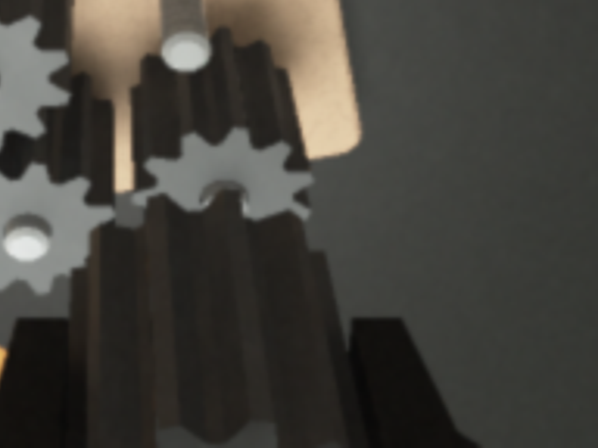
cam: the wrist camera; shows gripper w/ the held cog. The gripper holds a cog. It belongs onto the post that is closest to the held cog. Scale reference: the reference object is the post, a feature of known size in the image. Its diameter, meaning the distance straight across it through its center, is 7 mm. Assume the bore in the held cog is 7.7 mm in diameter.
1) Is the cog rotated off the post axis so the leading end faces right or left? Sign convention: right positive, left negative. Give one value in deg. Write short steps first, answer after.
Leading end at (198, 277)
10 mm back along its center line: (207, 369)
If it were straight, that would be at (207, 366)
The difference has a component of 0.2 px right
At about 9.73 px/mm, that's 0.2 / 9.73 = 0.0 mm
Its tail end leans asin(0.0 / 10) = 0° that way
Answer: 0
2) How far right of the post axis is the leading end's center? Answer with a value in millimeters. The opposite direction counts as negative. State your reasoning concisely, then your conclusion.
Leading end at (198, 277), post at (186, 56)
Gap along the axis ≈ 34.8 mm
Pushed straight on, it lands at (178, 58)
Its miss has a component of 8.5 px left
Scale that way ≈ 6.96 px/mm
Offset = 8.5 / 6.96 = 1.2 mm
Answer: -1.2
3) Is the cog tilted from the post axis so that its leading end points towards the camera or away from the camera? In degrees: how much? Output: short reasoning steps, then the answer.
If it were straight, the cog would be seen about 52° from end-on
It's seen about 55° from end-on
Its tail end leans 55 - 52 = 3° away from the camera, so its leading end points towards the camera
Answer: 3° towards
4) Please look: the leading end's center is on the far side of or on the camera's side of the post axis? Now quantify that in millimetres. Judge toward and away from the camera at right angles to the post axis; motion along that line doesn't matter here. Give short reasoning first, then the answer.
Leading end at (198, 277), post at (186, 56)
Gap along the axis ≈ 34.8 mm
Pushed straight on, it lands at (178, 58)
Its miss has a component of 1.8 px away from the camera
Scale that way ≈ 5.5 px/mm
Offset = 1.8 / 5.5 = 0.3 mm
Answer: 0.3 mm to the far side
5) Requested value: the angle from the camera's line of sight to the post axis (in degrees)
42
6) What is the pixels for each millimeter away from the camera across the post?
5.5
